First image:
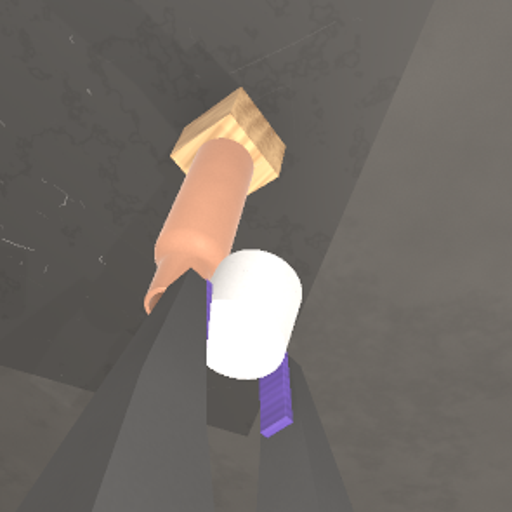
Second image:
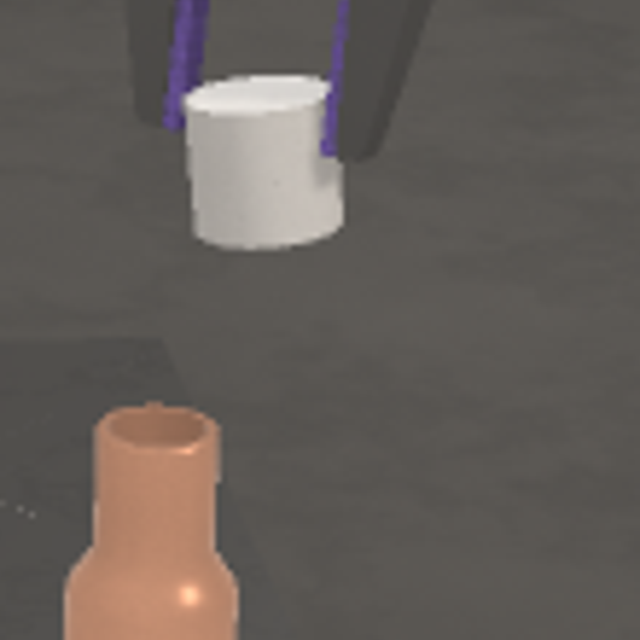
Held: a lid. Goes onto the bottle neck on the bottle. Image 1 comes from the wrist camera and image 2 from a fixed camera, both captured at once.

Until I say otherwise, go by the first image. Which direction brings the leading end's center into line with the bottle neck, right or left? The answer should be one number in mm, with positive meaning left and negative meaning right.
19.9

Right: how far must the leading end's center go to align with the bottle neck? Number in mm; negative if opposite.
-19.9

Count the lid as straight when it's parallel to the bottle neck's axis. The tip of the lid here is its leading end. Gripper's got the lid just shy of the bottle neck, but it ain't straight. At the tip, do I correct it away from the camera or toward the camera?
Toward

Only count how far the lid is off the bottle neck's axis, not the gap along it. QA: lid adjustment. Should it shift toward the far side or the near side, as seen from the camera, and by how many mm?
Far side, 32.6 mm

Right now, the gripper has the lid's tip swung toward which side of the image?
Right

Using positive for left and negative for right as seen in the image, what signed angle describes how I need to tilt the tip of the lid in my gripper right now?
7°
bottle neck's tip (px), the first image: [171, 309]
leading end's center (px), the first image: [257, 288]
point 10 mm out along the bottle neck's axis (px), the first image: [162, 333]
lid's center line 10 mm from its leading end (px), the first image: [246, 313]
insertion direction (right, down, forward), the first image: [0.20, -0.67, 0.71]
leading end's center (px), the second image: [269, 227]
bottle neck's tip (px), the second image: [158, 427]
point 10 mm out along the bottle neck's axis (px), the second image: [160, 358]
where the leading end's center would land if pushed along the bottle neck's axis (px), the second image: [264, 339]
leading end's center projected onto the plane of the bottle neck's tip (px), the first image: [267, 244]

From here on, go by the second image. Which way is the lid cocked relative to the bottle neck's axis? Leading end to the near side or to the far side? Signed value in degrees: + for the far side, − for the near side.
-3

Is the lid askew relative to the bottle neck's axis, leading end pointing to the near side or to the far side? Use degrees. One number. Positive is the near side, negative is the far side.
3
